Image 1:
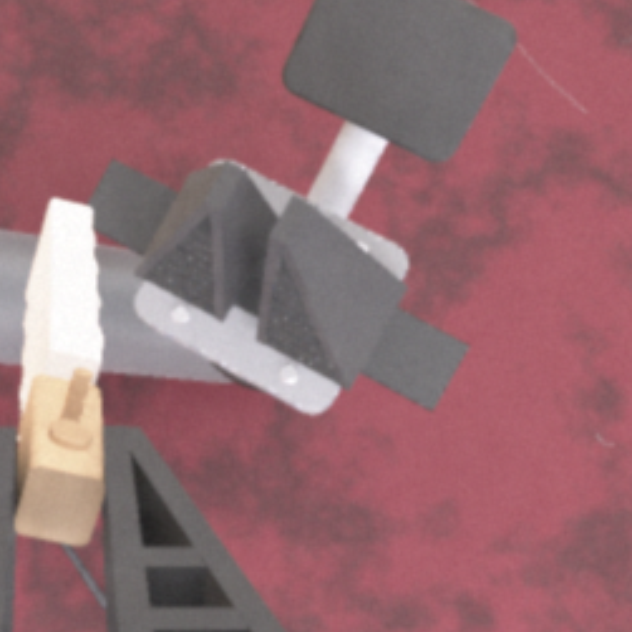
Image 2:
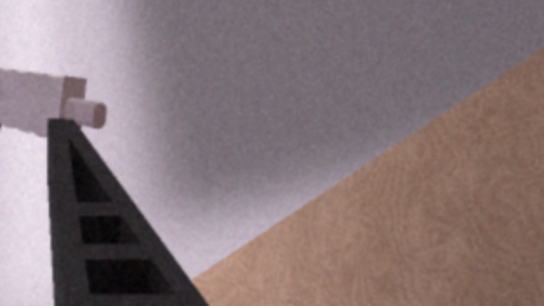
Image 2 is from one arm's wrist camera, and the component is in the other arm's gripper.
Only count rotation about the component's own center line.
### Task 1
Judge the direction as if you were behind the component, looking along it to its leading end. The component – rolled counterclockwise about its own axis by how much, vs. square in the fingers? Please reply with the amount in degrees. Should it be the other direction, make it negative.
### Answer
-14.5

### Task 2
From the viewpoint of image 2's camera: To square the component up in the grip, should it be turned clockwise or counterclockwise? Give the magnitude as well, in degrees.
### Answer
14.5° clockwise

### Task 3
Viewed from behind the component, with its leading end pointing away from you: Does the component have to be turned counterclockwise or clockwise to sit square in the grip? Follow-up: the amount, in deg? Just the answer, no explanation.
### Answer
14.5° counterclockwise

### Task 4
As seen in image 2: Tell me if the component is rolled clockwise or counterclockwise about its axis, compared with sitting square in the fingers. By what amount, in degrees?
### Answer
14.5° counterclockwise
